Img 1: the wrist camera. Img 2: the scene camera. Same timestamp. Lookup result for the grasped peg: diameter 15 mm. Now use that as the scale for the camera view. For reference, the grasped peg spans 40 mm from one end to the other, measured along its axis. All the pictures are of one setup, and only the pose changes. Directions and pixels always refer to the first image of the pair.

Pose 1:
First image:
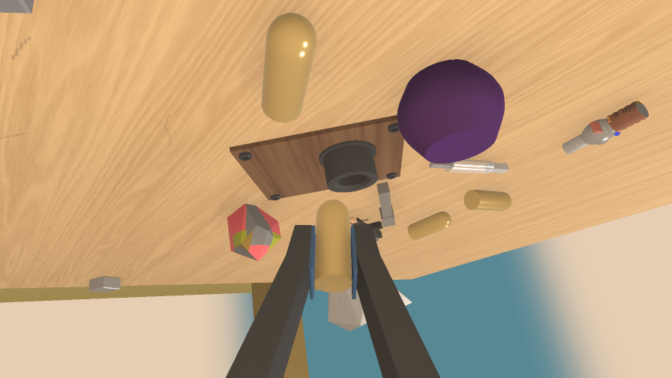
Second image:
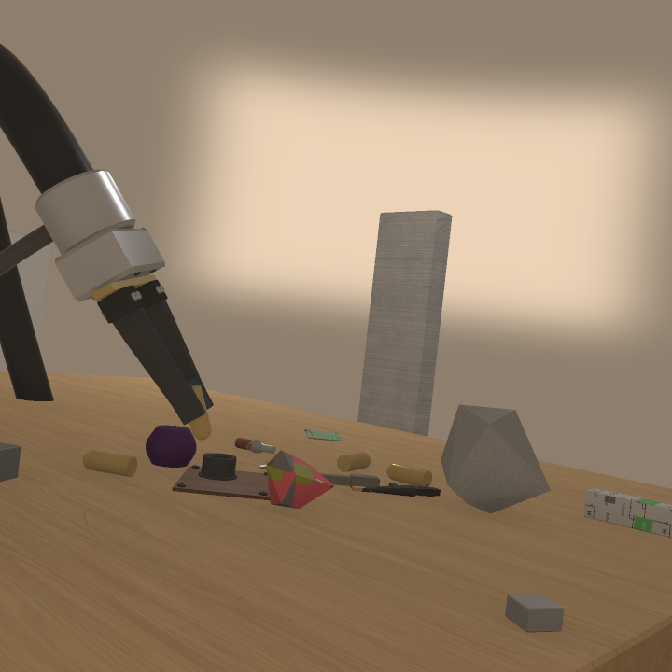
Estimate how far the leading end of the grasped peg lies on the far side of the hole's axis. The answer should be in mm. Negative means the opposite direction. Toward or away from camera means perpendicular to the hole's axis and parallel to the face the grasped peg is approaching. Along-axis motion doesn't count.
-12
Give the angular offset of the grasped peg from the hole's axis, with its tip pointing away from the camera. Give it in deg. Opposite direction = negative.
+19.6
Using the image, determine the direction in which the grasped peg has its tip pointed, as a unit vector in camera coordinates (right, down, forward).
[0.00, -0.76, 0.66]
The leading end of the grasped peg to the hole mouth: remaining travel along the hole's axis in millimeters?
13 mm

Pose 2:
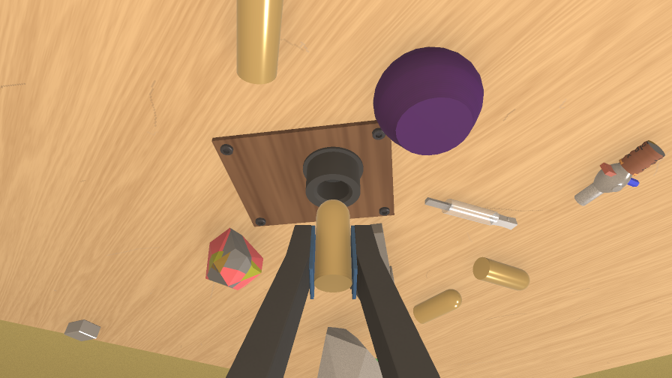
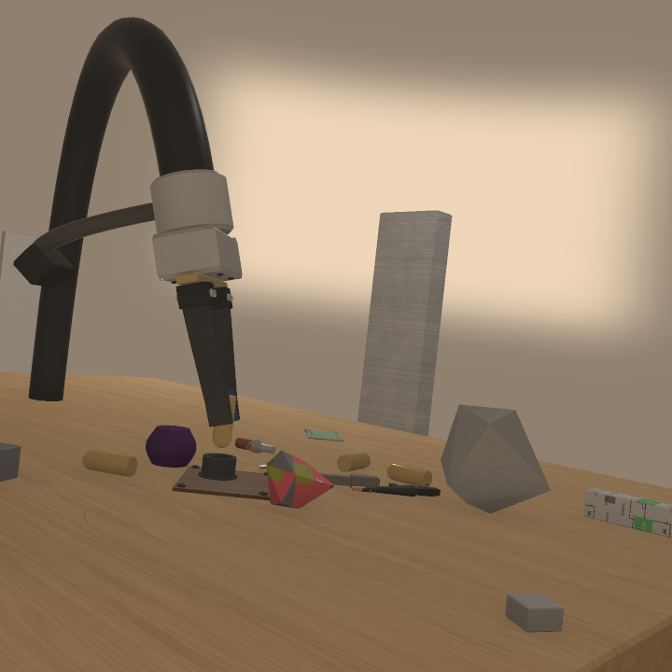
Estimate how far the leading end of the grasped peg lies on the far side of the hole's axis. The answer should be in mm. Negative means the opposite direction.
0
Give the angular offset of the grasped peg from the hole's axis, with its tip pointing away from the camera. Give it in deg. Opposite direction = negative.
0.0
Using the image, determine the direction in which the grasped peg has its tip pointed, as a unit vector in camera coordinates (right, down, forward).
[0.00, -0.76, 0.66]
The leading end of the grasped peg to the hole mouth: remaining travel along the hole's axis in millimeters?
6 mm

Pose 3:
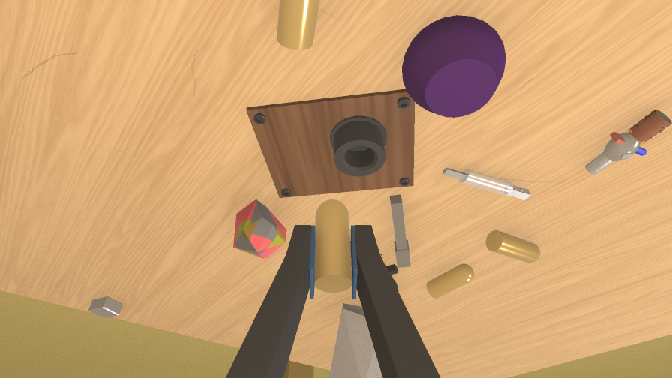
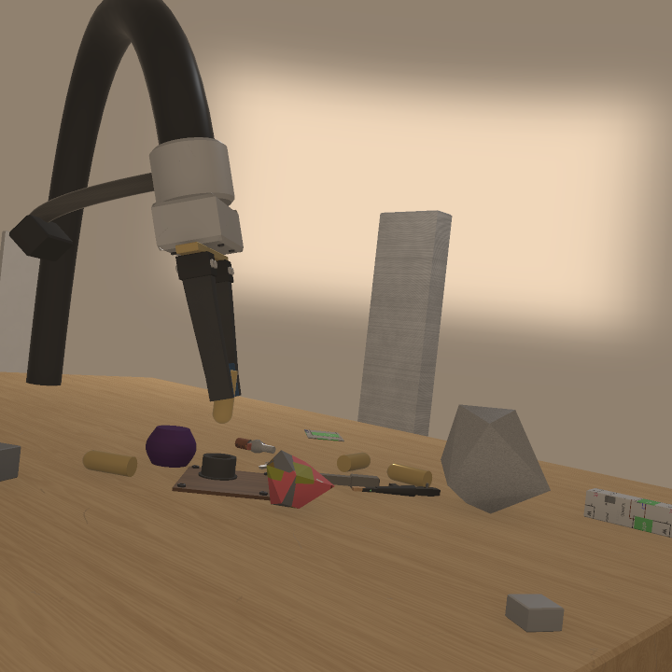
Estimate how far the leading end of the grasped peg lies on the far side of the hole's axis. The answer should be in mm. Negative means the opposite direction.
+1
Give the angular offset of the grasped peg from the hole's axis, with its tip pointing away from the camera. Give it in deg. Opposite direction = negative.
-0.5
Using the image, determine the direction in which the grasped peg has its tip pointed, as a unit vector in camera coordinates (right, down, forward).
[-0.02, -0.76, 0.65]
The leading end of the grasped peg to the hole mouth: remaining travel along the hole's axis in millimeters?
27 mm

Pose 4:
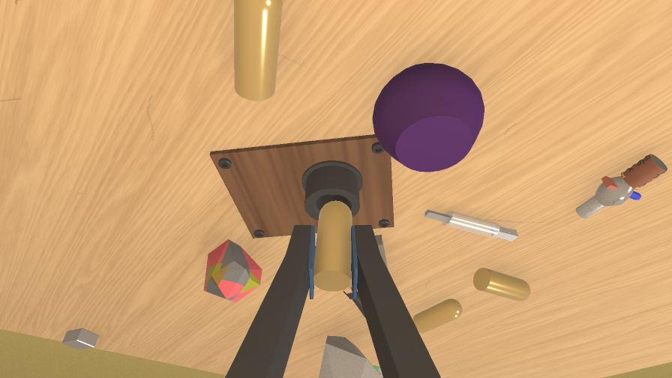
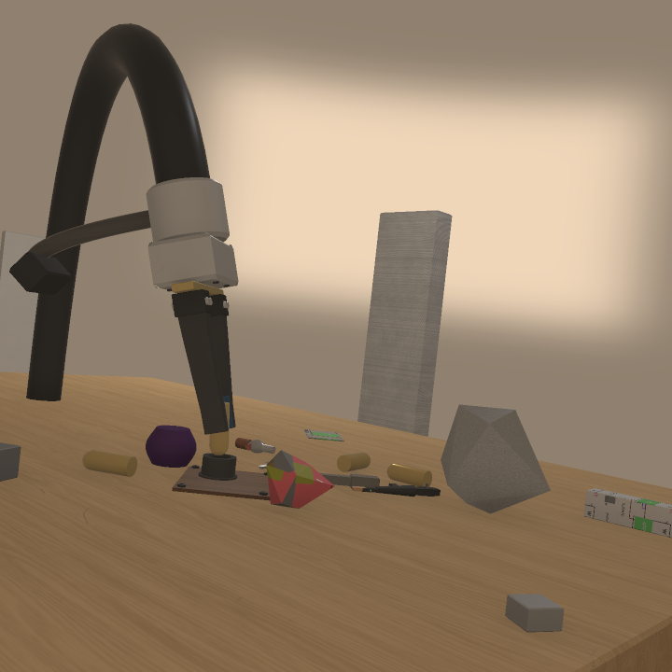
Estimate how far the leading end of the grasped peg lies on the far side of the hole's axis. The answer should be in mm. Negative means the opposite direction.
-1
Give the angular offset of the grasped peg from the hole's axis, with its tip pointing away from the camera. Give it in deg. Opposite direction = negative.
+4.5
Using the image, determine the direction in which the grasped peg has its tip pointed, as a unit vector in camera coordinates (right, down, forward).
[0.05, -0.70, 0.71]
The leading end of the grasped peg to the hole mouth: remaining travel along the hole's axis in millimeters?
0 mm

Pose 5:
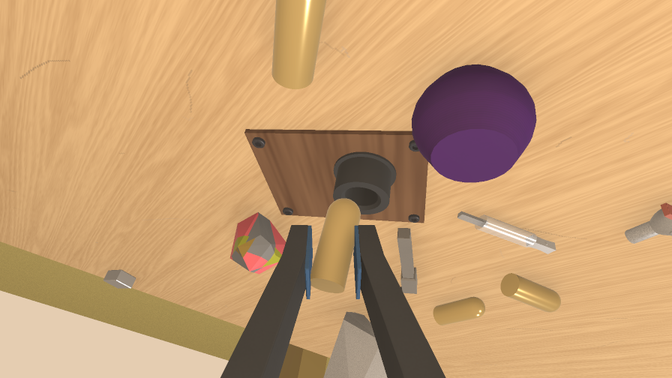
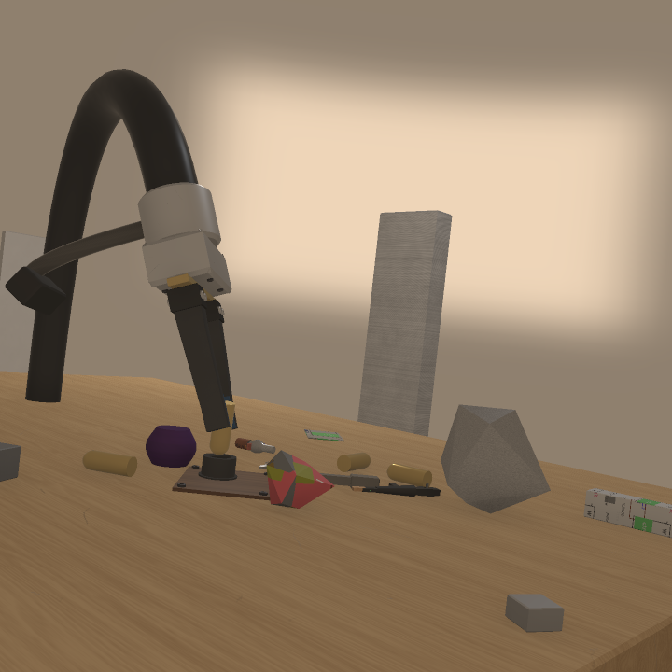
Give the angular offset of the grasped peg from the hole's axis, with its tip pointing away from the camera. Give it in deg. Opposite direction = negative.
-3.2
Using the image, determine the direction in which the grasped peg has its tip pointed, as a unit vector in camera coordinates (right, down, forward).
[0.23, -0.82, 0.53]
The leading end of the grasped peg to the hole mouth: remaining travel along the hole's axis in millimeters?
2 mm
